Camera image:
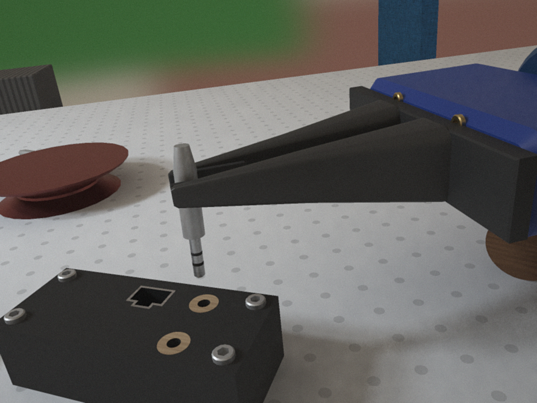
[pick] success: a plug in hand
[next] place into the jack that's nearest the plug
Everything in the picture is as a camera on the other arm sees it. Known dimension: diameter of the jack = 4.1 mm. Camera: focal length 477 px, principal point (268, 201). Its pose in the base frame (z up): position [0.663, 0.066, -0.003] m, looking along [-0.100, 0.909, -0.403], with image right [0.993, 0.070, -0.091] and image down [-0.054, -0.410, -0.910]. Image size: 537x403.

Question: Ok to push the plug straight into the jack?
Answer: Yes. It's lined up and straight, so push it straight in.
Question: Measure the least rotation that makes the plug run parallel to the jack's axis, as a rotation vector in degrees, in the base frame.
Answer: [2, -1, 0]
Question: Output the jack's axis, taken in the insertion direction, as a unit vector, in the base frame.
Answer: [0.00, 0.00, -1.00]
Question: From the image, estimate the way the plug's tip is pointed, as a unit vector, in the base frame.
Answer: [-0.02, -0.04, -1.00]
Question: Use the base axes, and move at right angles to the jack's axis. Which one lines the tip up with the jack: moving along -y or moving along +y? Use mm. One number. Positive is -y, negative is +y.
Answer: 0
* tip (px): (199, 275)
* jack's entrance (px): (203, 303)
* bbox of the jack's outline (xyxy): [197, 299, 210, 307]
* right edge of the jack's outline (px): (210, 302)
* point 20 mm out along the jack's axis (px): (194, 248)
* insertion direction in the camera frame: [0.09, 0.91, 0.40]
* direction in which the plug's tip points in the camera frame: [0.07, 0.93, 0.37]
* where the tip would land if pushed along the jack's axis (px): (204, 303)
